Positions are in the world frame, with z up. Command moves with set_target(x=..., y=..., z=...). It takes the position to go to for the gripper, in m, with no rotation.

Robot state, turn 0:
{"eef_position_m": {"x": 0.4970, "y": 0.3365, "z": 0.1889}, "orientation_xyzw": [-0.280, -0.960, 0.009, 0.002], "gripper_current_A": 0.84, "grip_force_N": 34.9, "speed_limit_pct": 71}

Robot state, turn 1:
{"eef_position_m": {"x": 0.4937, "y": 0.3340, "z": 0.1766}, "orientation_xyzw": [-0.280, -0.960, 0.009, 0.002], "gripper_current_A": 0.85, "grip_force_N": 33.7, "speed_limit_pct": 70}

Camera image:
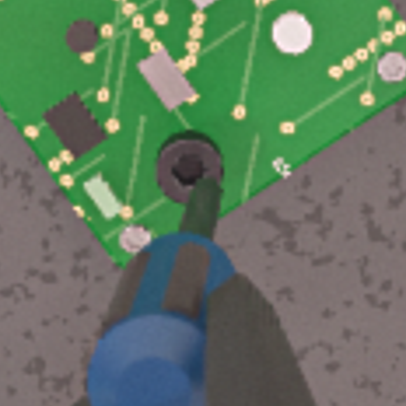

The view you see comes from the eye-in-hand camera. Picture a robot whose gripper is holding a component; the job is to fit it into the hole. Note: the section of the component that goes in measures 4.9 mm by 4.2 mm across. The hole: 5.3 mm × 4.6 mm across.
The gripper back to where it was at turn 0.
set_target(x=0.4970, y=0.3365, z=0.1889)

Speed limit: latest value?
70%
